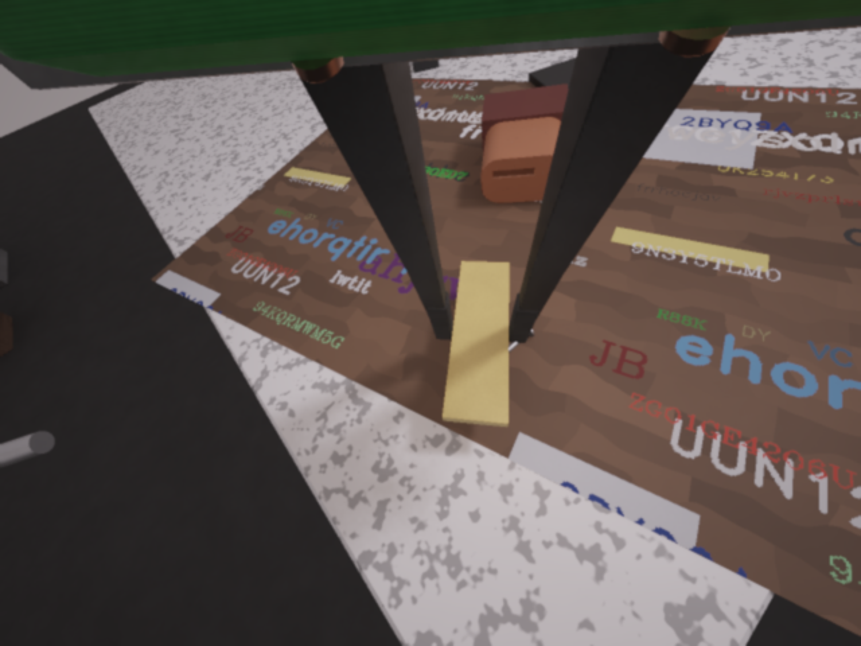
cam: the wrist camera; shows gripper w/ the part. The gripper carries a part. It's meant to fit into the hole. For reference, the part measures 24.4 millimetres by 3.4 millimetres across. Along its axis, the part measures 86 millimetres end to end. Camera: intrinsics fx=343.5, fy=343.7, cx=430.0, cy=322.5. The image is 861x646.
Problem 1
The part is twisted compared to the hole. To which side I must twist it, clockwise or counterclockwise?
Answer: Counterclockwise
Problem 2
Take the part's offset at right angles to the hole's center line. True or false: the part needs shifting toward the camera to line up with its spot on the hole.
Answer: True
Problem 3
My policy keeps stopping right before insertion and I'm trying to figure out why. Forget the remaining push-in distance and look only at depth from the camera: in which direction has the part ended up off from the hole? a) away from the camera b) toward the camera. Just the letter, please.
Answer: a
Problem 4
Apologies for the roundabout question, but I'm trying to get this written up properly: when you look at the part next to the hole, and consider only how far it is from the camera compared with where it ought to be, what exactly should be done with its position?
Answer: Move it closer to the camera
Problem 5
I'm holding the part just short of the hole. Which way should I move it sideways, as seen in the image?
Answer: Right.
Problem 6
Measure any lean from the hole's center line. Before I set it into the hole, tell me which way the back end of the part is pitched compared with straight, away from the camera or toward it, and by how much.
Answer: Toward the camera by 3°
